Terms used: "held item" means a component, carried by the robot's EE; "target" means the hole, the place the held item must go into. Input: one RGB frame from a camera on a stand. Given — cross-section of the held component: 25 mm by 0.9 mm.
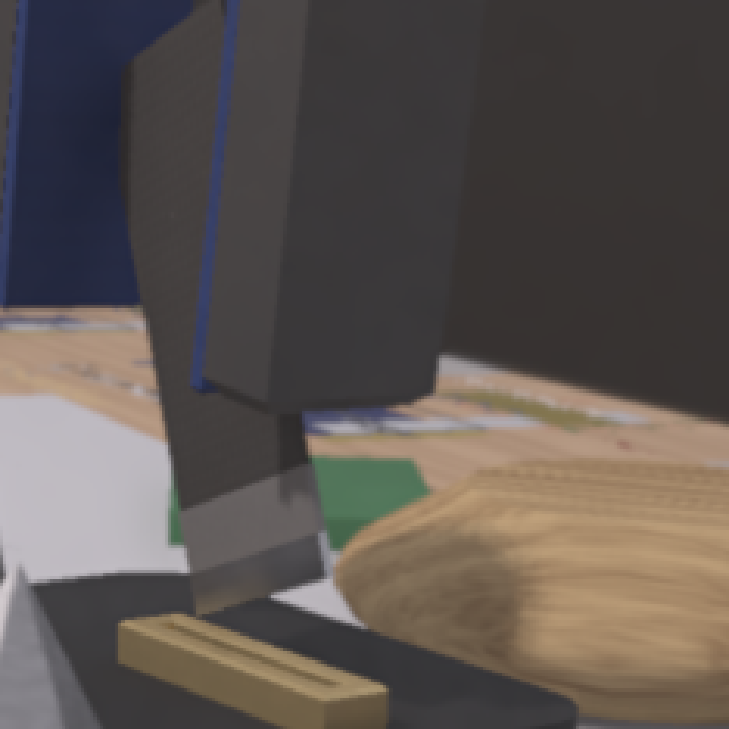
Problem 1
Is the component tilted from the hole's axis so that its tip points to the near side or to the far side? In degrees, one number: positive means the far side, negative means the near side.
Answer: -16

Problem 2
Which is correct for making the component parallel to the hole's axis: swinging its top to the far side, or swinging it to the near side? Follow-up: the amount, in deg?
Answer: Near side, 16°

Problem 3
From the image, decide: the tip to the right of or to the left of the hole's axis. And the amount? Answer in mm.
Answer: Right, 1 mm

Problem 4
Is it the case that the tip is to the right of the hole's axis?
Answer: Yes

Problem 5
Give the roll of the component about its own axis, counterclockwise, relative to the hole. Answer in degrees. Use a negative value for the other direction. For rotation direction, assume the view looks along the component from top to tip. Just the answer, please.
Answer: -7

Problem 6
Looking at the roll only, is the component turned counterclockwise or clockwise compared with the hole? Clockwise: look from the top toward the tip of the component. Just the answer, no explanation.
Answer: Clockwise

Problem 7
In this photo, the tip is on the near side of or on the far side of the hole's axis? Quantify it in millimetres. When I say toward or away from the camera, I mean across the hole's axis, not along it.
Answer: Far side, 2 mm

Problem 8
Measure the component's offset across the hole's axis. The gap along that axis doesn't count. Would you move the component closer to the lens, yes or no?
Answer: Yes

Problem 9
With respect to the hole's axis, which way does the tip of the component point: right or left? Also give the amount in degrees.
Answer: Right, 13°

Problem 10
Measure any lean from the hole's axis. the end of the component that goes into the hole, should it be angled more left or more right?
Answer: left

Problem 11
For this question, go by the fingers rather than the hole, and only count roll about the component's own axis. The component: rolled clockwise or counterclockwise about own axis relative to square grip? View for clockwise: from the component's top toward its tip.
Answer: Clockwise

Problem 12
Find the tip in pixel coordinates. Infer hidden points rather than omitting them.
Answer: (262, 597)

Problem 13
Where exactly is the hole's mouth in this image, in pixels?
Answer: (248, 651)

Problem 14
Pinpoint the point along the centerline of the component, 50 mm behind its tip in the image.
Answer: (164, 62)

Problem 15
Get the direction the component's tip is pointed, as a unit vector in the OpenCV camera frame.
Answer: [0.19, 0.98, -0.06]

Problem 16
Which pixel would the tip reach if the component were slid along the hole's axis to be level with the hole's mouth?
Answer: (260, 645)

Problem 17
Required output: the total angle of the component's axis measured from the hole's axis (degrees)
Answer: 20°
